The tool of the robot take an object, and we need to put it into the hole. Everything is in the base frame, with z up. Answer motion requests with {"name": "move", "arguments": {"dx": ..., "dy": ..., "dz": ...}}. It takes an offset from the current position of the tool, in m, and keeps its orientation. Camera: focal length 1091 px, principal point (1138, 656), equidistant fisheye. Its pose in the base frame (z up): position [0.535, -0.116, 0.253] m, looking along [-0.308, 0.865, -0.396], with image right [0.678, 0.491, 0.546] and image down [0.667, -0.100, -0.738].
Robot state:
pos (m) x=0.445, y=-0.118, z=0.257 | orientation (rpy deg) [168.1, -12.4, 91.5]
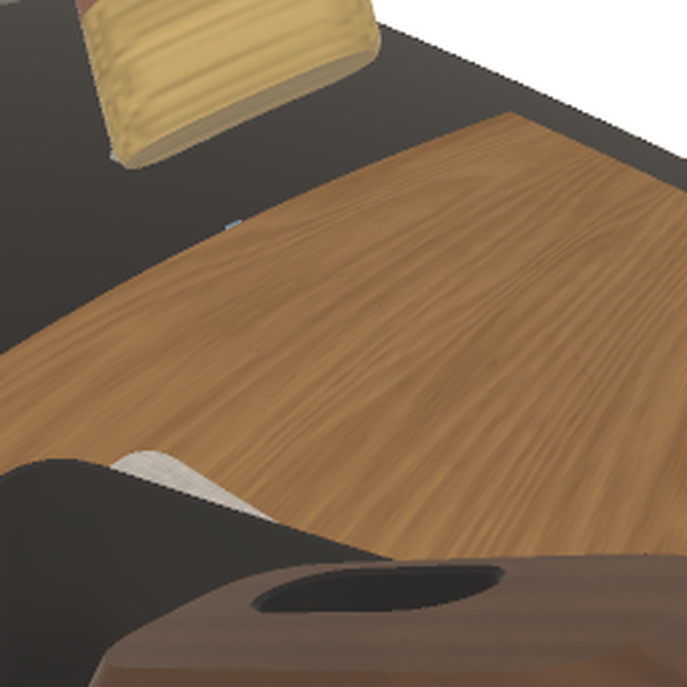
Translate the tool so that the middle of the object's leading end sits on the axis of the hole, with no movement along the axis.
{"name": "move", "arguments": {"dx": 0.001, "dy": 0.005, "dz": 0.002}}
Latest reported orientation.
[168.1, -12.4, 91.5]
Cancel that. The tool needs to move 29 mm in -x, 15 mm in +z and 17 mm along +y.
{"name": "move", "arguments": {"dx": -0.029, "dy": 0.017, "dz": 0.015}}
